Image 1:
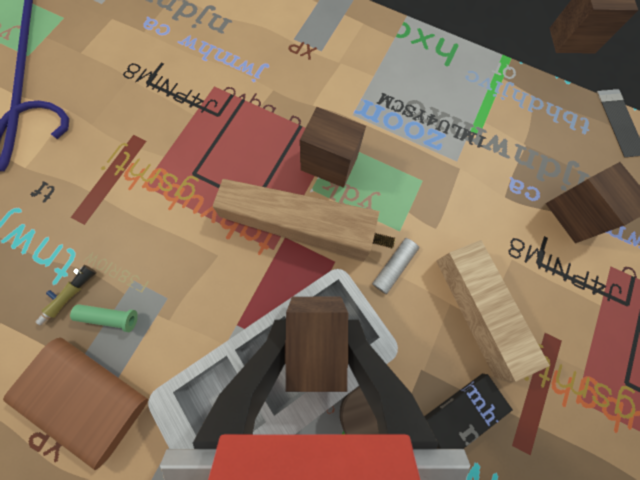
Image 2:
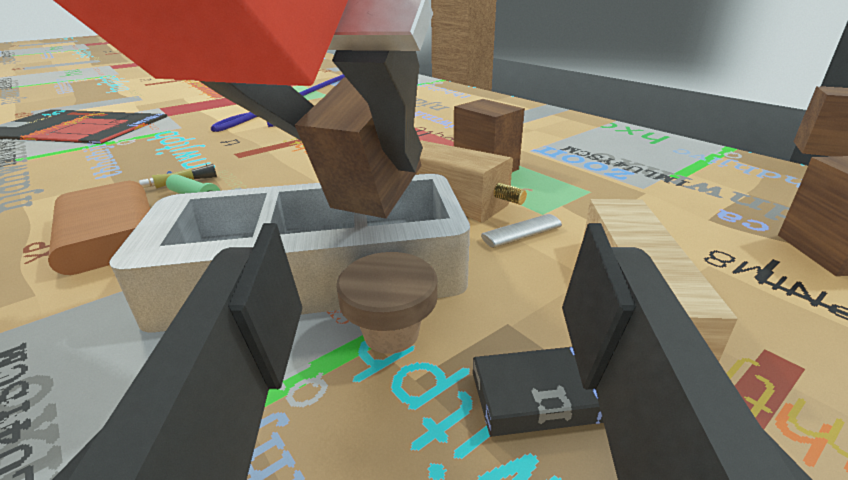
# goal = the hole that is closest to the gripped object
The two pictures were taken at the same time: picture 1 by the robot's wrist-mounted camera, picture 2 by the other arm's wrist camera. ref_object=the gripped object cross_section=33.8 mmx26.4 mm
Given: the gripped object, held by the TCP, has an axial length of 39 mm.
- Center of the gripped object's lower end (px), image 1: (316, 327)
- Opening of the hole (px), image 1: (335, 323)
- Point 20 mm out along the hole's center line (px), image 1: (339, 322)
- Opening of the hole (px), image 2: (403, 200)
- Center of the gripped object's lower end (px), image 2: (377, 186)
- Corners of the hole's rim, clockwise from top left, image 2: (363, 184), (432, 178), (450, 218), (367, 226)
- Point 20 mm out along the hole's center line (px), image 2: (401, 154)
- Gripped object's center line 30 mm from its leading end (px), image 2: (357, 124)
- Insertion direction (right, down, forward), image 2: [0.01, 0.86, 0.51]
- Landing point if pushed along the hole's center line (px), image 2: (378, 198)
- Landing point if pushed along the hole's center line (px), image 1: (316, 328)
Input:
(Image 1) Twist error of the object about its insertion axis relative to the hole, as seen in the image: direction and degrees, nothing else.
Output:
clockwise 35°
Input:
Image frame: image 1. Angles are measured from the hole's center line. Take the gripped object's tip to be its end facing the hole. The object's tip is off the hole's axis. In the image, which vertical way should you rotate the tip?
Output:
Down
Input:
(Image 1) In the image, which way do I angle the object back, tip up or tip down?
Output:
Tip down
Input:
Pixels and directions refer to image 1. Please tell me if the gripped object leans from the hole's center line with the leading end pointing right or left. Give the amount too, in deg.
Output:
Right, 1 degree
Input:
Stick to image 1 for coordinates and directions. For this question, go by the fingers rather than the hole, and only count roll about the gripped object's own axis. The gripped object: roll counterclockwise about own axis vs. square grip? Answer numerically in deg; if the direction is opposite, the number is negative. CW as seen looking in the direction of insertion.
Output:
-1
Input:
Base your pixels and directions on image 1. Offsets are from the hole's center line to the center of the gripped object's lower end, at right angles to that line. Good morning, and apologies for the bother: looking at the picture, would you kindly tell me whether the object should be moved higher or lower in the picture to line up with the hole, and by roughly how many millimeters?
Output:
Higher, by 2.3 mm
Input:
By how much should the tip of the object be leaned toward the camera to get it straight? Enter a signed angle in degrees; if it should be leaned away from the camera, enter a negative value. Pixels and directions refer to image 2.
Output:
14°
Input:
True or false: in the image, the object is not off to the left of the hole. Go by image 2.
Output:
False
